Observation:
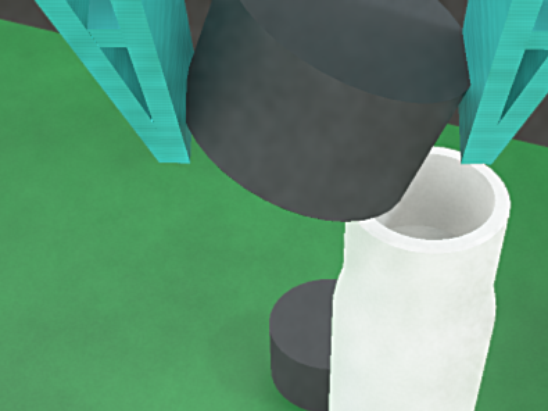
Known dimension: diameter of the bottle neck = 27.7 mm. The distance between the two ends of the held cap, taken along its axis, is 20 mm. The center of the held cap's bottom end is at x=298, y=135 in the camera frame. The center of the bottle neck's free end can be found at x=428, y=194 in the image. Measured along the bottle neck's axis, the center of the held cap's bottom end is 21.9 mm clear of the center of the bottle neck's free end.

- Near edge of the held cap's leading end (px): x=288, y=212
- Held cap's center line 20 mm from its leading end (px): x=356, y=11
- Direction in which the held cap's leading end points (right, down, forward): [-0.39, 0.57, 0.73]
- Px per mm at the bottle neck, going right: 5.9
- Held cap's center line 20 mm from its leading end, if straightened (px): x=297, y=0
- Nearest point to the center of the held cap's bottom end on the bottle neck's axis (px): x=443, y=79
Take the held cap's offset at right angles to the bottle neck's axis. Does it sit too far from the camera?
No.
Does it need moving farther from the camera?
Yes.
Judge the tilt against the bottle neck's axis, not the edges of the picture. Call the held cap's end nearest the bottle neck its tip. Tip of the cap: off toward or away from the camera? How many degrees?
Toward, 2°
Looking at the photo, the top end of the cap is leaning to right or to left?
right
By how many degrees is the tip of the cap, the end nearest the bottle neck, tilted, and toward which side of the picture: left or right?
22° to the left
